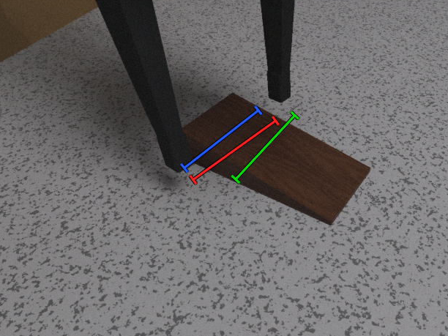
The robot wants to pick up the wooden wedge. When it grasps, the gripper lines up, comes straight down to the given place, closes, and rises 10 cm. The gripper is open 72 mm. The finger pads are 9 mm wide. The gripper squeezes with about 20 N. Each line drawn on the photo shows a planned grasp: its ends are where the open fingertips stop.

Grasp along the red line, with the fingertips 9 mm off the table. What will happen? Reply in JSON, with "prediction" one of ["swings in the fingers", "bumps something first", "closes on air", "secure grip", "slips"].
{"prediction": "secure grip"}
